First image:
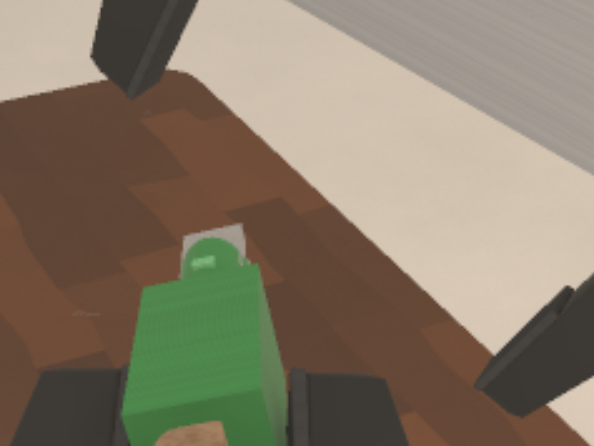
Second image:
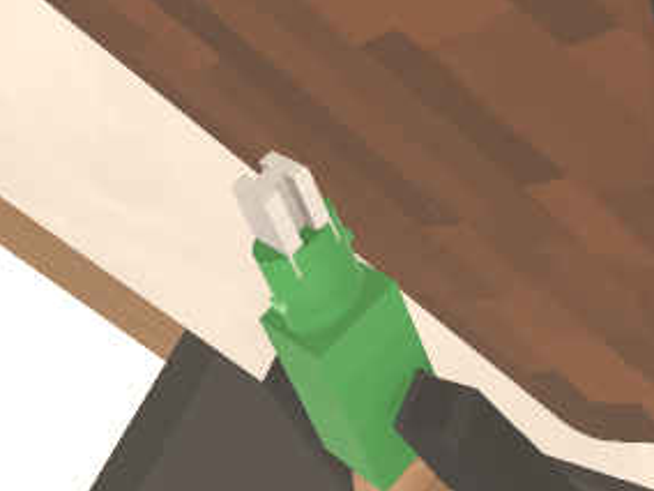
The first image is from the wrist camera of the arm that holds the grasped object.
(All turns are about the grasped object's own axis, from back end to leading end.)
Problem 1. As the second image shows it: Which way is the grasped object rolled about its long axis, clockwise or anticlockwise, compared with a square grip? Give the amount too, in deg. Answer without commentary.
14° clockwise

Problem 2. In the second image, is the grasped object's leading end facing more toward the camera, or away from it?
toward
